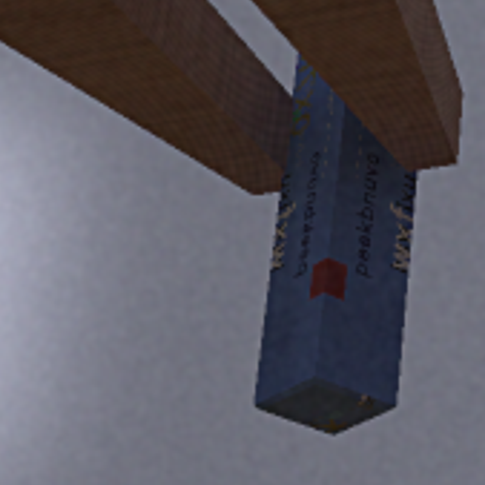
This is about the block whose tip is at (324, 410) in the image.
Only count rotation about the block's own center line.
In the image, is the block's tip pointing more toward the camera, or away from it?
toward
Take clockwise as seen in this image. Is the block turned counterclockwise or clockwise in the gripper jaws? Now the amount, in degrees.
27.1 degrees counterclockwise
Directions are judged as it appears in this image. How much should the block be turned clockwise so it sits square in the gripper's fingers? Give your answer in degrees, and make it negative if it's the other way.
+27.1
